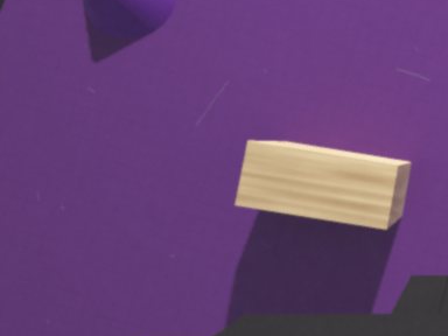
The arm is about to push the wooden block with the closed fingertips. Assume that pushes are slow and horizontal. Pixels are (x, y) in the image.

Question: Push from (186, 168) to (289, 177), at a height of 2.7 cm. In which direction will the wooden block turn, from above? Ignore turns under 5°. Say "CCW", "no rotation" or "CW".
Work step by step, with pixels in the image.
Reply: In the image, it goes mostly right.
The center of mass is at (331, 181).
The push's line passes through the center of mass.
Pushing right, through the center of mass, slides it with almost no turn.
Answer: no rotation
